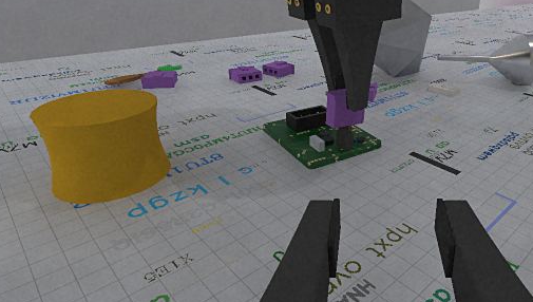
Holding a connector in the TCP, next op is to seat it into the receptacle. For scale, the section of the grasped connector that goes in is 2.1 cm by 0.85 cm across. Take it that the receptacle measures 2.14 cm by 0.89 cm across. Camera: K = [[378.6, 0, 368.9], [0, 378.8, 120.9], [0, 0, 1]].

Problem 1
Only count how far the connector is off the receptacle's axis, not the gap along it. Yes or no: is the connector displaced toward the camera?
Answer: Yes
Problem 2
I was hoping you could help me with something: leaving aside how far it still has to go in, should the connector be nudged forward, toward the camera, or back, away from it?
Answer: back
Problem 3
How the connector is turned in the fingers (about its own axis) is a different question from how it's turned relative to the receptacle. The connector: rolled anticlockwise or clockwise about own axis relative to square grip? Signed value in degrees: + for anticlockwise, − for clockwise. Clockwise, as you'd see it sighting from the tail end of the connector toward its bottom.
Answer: 0.0
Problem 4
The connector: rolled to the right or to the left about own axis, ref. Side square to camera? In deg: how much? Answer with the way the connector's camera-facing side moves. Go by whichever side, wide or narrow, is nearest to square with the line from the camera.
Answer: Right, 36.0°
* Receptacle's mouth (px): [309, 111]
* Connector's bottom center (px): [344, 123]
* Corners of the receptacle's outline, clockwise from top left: [290, 112], [320, 106], [328, 110], [297, 117]
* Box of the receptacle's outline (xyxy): [290, 106, 328, 117]
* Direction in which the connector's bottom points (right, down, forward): [-0.09, 0.94, 0.34]
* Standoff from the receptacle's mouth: 0.8 mm
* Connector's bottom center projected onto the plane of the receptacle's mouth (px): [344, 124]
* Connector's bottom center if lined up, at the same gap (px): [309, 110]
